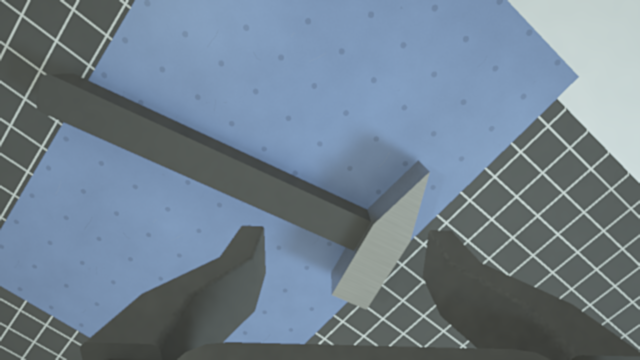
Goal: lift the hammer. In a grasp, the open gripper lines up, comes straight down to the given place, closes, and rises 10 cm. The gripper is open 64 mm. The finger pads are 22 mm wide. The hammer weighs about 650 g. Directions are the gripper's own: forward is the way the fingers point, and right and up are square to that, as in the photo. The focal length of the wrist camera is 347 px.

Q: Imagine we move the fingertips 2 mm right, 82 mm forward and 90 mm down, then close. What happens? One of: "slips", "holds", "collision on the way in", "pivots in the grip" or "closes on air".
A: closes on air

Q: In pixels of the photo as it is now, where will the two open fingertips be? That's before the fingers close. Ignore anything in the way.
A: [290, 304] and [381, 306]

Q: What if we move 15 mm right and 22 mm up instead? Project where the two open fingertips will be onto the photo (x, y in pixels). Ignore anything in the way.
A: [301, 201] and [470, 205]

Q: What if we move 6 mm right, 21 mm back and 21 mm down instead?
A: [275, 332] and [452, 336]

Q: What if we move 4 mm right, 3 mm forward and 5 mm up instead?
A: [275, 237] and [433, 241]

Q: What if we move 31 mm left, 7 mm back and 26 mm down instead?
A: [186, 314] and [344, 318]

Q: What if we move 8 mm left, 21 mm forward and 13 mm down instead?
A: [256, 252] and [392, 255]

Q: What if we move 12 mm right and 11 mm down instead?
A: [295, 275] and [451, 279]

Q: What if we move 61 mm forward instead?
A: [282, 196] and [395, 199]

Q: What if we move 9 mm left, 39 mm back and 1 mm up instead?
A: [214, 314] and [432, 320]
